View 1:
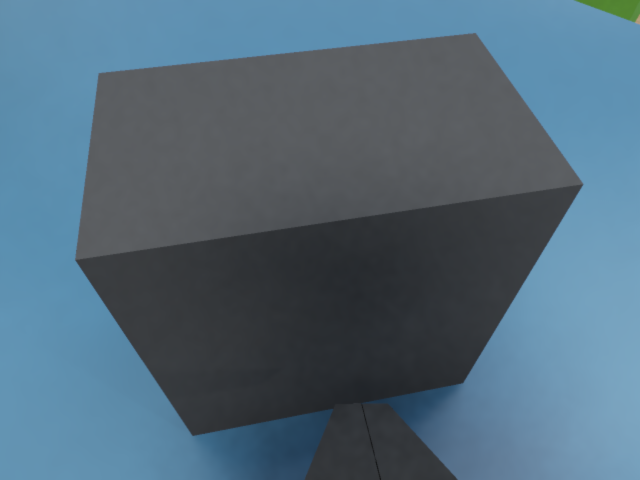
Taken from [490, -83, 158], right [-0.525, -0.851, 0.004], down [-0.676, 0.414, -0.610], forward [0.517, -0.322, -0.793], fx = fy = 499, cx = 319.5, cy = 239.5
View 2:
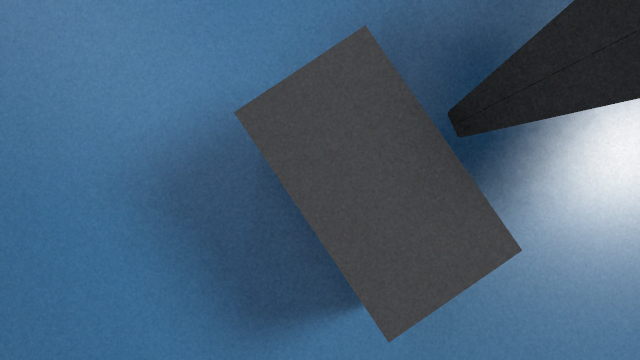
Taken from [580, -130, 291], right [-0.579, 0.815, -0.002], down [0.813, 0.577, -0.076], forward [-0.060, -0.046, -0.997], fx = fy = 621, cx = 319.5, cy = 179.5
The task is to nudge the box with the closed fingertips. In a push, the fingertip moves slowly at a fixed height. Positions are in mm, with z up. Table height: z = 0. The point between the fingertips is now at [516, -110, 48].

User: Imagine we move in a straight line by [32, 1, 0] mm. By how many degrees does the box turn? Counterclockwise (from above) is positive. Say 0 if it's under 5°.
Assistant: -14
